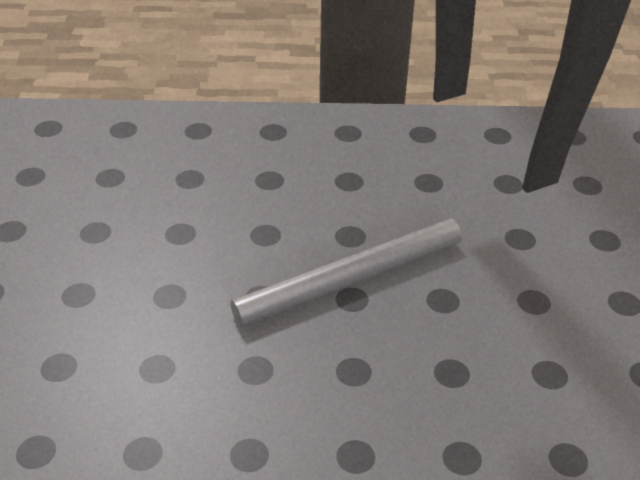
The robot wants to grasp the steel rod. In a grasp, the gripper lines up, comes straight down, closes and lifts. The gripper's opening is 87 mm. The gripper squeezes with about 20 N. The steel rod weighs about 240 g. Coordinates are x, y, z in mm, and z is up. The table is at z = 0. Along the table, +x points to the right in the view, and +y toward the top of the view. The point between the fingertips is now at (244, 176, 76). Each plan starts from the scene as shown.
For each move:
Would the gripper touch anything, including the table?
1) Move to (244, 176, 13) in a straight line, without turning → No
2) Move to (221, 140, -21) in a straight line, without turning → Yes
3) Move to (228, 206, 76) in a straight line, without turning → No
